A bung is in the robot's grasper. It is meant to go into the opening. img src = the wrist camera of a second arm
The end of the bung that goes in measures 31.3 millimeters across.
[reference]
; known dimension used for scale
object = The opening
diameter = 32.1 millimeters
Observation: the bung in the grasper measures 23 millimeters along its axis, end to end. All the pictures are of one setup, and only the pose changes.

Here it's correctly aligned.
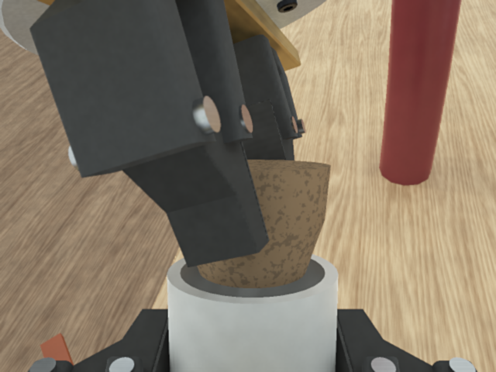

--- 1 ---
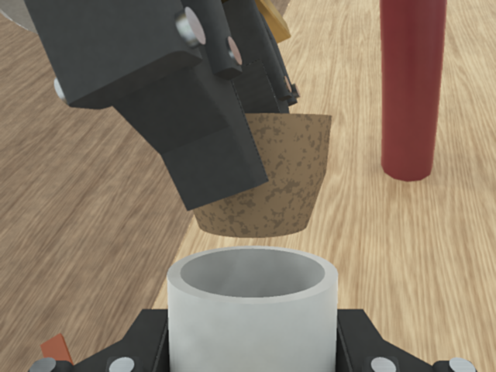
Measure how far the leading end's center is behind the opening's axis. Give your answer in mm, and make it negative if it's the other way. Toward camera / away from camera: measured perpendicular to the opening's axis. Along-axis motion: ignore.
0.0

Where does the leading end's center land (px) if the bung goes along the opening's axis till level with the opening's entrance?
(253, 268)

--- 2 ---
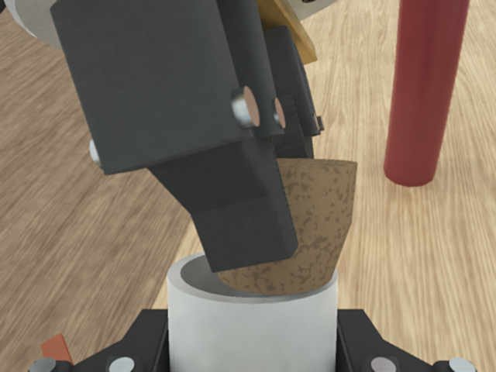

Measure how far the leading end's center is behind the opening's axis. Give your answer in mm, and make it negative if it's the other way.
-4.8

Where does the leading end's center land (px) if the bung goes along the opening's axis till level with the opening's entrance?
(275, 276)

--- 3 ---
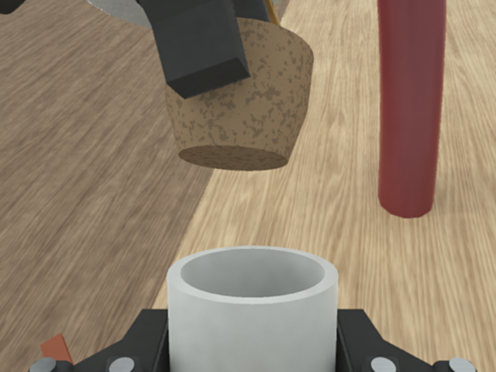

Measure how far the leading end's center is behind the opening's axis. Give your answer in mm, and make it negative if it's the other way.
0.9

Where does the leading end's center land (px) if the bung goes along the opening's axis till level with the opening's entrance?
(234, 267)
